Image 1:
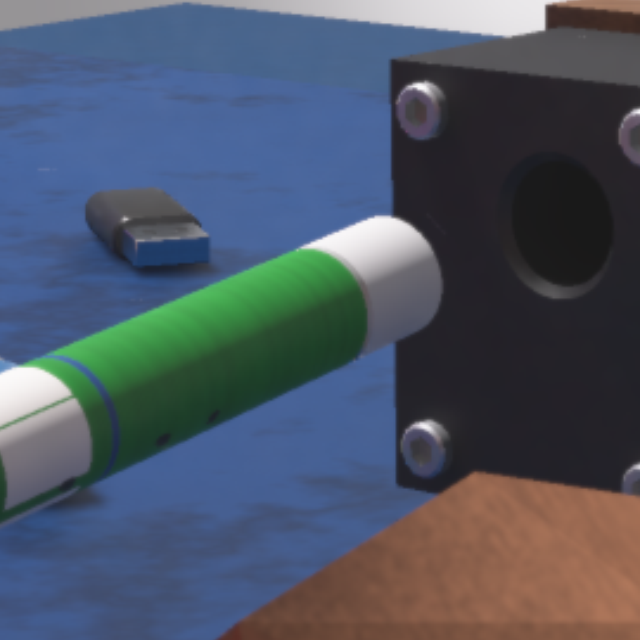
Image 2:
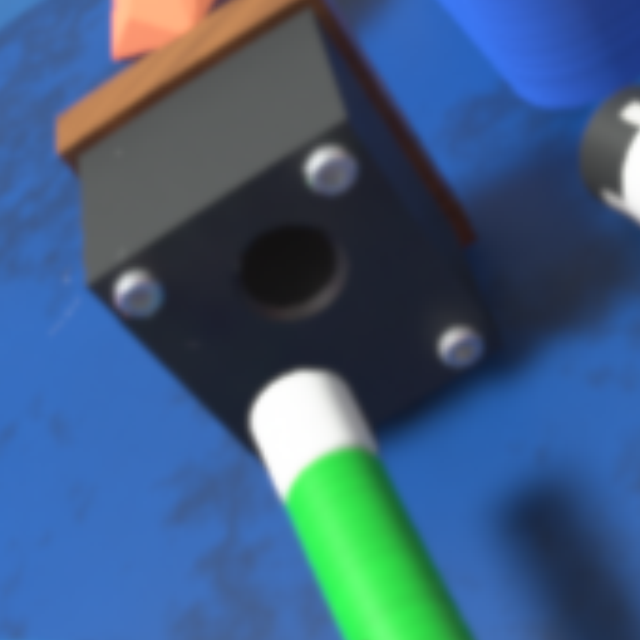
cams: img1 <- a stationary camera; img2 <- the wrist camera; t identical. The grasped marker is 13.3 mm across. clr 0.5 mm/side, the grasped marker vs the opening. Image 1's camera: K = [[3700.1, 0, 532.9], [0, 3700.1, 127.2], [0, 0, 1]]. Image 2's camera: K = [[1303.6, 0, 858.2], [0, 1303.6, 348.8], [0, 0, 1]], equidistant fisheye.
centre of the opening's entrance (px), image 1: (554, 225)
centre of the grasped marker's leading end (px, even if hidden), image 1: (396, 273)
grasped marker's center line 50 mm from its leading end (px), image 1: (106, 403)
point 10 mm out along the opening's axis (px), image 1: (499, 239)
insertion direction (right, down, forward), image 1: [0.62, -0.14, 0.78]
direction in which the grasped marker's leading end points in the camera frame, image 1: [0.54, -0.22, 0.81]
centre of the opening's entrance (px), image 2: (290, 272)
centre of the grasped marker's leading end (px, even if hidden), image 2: (299, 406)
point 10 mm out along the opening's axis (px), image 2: (302, 317)
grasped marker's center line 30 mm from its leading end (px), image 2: (380, 579)
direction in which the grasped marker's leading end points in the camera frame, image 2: [-0.56, -0.63, 0.53]
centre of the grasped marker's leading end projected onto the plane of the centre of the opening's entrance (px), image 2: (272, 299)
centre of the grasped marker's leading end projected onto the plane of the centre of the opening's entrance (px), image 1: (523, 240)

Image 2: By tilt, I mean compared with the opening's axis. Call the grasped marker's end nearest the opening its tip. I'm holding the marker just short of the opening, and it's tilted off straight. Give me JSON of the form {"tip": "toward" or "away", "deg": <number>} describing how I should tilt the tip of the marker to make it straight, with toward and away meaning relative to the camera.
{"tip": "away", "deg": 2}

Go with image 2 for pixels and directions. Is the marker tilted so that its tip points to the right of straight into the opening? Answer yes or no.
no

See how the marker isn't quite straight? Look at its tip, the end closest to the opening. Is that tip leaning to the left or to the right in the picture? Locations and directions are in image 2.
Left

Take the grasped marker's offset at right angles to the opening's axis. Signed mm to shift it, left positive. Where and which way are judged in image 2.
-3.4 mm

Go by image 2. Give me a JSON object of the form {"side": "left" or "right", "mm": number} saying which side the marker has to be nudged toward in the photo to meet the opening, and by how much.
{"side": "right", "mm": 3.4}

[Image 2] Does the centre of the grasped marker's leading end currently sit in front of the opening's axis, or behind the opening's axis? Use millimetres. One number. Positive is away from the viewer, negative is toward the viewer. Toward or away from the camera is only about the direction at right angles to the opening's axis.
3.7

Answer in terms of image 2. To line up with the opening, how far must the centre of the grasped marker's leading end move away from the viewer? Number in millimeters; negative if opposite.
-3.7

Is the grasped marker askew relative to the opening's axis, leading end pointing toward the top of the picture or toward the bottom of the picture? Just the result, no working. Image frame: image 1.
up

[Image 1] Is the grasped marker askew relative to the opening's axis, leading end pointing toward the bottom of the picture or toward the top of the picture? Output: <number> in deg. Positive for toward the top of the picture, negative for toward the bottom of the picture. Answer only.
6
